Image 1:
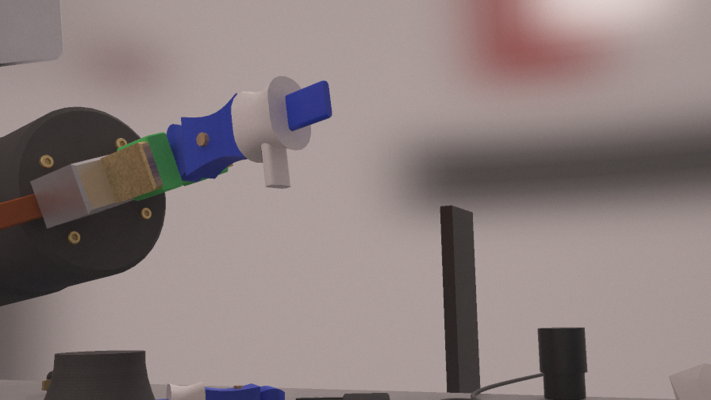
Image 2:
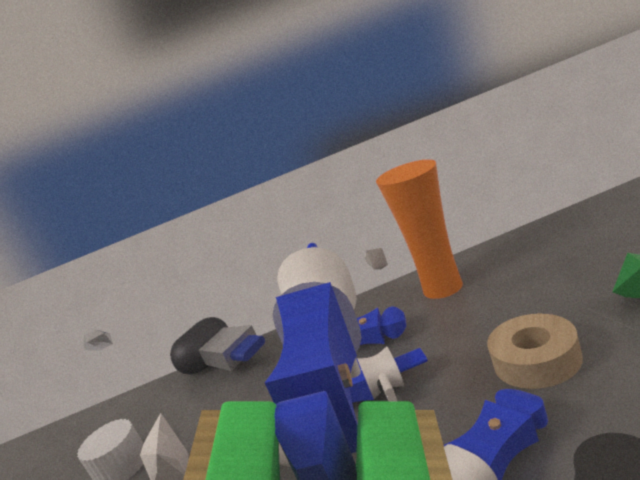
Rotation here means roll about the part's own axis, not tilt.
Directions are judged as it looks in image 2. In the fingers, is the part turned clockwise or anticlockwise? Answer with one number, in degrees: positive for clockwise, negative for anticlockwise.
-18
